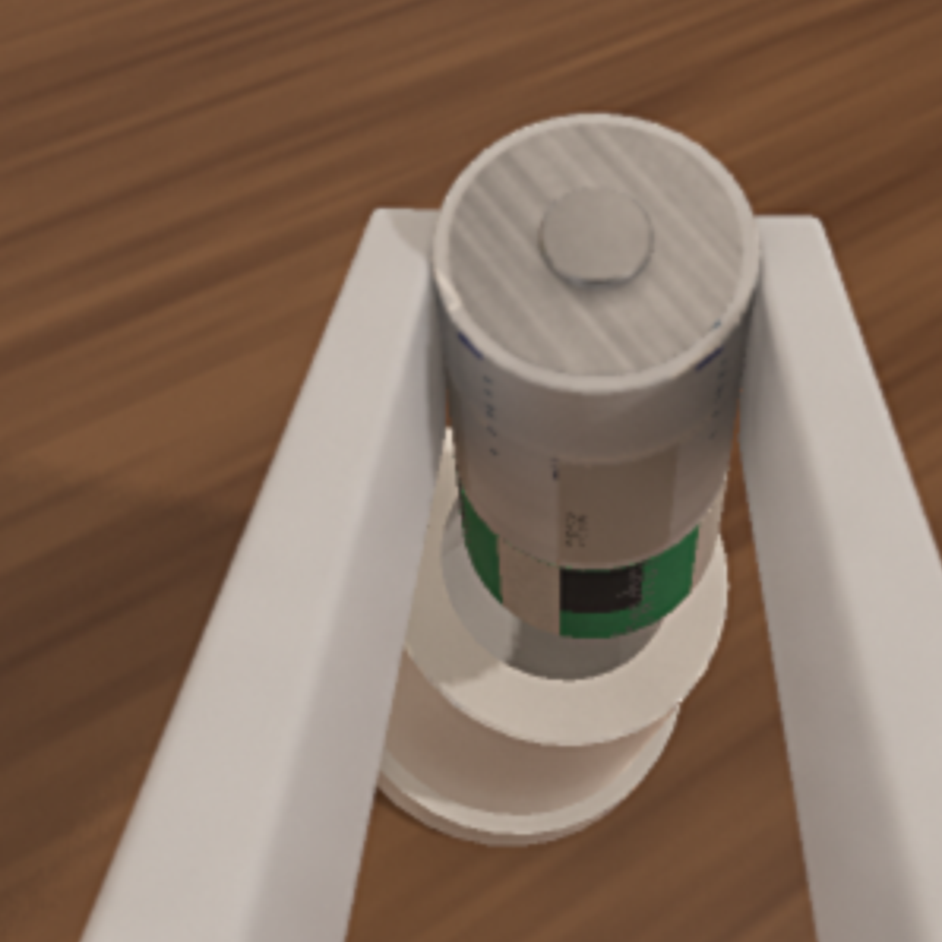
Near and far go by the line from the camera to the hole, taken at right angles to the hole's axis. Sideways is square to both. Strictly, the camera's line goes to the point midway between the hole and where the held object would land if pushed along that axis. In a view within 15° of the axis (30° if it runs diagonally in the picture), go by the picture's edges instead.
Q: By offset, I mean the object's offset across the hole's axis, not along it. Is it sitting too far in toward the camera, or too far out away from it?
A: Too far in toward the camera
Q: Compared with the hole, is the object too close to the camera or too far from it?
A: Too close
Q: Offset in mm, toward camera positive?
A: 3.7 mm
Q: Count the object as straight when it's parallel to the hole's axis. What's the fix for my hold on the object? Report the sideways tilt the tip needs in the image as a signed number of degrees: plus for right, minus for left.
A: -11.5°
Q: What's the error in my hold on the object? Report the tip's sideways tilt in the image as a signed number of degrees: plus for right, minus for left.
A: 11.5°
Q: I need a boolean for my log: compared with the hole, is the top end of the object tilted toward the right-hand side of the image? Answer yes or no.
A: no
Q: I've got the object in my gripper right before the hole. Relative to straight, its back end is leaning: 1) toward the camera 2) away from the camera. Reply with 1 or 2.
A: 1
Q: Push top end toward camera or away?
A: away
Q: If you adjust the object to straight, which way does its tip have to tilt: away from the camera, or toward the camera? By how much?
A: Toward the camera, 6.4 degrees
